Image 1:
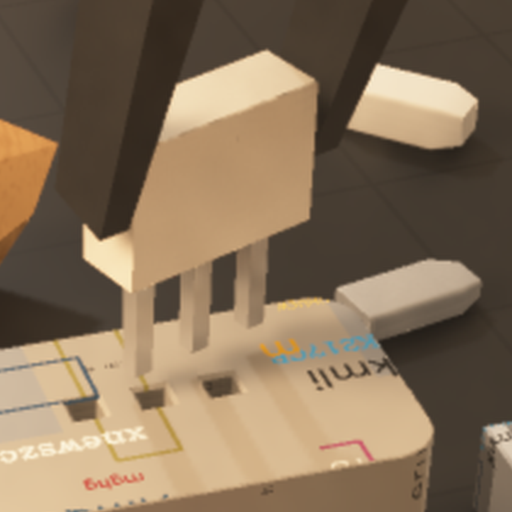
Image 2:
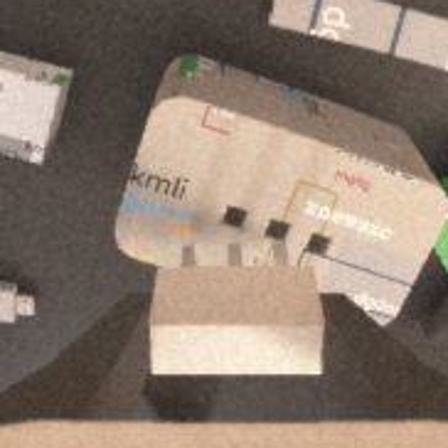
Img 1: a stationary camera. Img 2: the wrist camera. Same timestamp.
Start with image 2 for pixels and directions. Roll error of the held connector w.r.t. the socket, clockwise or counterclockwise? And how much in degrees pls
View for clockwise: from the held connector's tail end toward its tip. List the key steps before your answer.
Across its tip, its midline runs from (183, 250) to (286, 250)
Matched to the socket, that would run from (185, 234) to (283, 265)
So it's rolled about 19° counterclockwise
So: Counterclockwise, 19°

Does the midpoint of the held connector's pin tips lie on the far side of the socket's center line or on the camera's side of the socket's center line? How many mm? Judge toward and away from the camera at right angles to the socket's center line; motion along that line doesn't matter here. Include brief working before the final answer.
Image 2: tip at (234, 250), socket at (276, 231)
Image 1: tip at (193, 345), socket at (154, 395)
Let g be the gap along the axis, d the offset away from image 2's camera, and s the offset to the right in image 2
s ≈ -11.5 mm
In image 2 it looks 3.7 mm out along the axis: 0.43 g + 0.9 d + 0.06 s = 3.7
In image 1 it looks 8.8 mm out along the axis: 0.81 g + 0.43 d - 0.39 s = 8.8
Solving: g = 3.7 mm, d = 3.1 mm
So: Far side, 3.1 mm
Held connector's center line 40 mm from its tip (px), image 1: (200, 140)
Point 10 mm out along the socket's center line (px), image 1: (156, 346)
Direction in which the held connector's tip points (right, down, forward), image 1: [0.04, 0.77, 0.63]
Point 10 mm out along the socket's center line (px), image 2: (278, 247)
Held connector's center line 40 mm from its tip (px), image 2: (236, 331)
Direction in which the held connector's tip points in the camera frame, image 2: [-0.01, -0.53, 0.85]
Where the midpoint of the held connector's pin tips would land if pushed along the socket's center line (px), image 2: (234, 244)
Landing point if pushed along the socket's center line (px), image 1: (192, 362)
